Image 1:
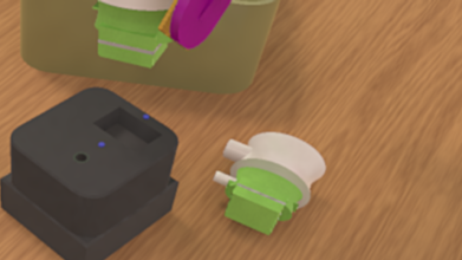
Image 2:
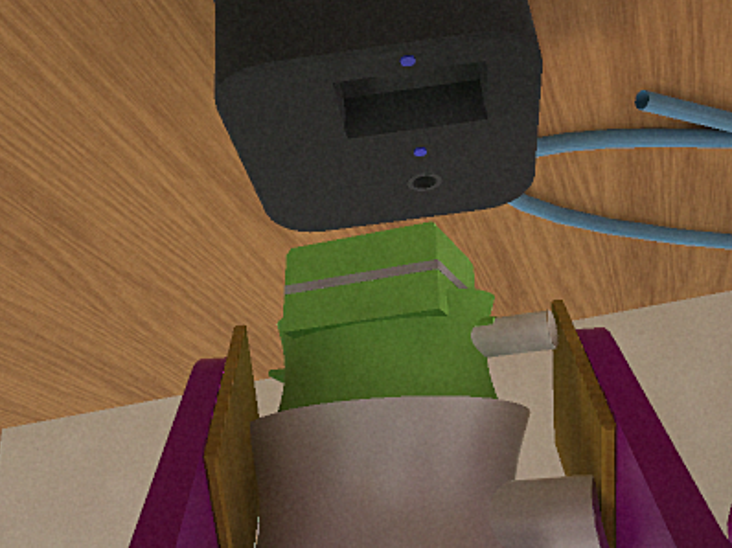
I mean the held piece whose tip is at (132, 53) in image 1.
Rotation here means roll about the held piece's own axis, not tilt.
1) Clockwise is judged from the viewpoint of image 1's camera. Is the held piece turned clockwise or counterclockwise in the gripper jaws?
counterclockwise

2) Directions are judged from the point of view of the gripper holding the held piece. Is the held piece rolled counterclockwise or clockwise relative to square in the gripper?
counterclockwise

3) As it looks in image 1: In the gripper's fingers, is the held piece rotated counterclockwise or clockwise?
counterclockwise

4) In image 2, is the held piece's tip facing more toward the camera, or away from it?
away
